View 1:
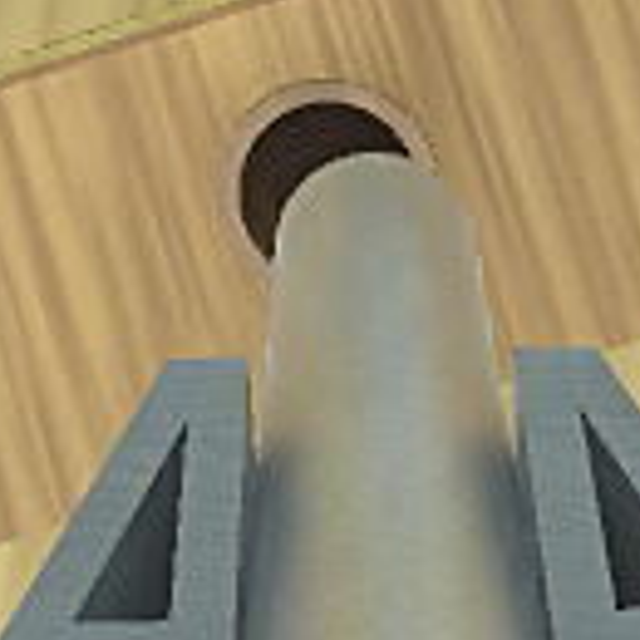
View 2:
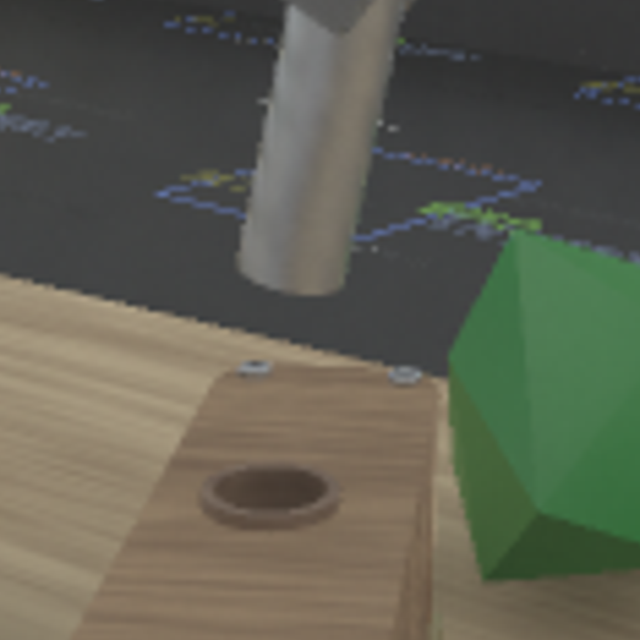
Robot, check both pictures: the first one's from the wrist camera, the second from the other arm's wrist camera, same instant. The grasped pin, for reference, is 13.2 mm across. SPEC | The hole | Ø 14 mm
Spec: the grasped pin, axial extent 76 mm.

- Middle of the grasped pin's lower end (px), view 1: (375, 251)
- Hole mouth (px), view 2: (271, 488)
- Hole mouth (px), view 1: (328, 192)
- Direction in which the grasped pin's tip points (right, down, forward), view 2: [-0.23, 0.94, 0.26]

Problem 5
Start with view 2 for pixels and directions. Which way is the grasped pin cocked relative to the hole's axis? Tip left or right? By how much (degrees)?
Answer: Left, 10 deg

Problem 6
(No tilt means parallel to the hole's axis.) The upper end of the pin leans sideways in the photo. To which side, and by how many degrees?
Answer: Right, 10°
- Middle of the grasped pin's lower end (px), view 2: (290, 273)
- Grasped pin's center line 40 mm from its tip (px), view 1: (388, 533)

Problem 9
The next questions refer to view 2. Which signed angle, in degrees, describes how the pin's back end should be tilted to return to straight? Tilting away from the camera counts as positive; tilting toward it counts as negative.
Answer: +4°

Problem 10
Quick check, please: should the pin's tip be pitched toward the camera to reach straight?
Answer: Yes
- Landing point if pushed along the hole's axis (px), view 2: (287, 478)
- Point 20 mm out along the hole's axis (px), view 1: (323, 229)
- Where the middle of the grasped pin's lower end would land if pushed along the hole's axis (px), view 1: (374, 198)

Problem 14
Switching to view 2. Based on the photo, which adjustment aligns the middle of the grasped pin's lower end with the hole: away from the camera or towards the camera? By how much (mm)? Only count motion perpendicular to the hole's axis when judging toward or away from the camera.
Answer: Towards, 3.0 mm

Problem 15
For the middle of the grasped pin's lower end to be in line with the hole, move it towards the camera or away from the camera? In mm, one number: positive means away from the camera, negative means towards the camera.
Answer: -3.0

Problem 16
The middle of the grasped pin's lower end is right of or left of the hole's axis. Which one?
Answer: Right

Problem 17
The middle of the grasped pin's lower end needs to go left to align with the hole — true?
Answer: Yes
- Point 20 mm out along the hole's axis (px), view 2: (273, 334)

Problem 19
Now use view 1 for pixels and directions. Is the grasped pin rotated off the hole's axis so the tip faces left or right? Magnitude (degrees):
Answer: Left, 1 deg
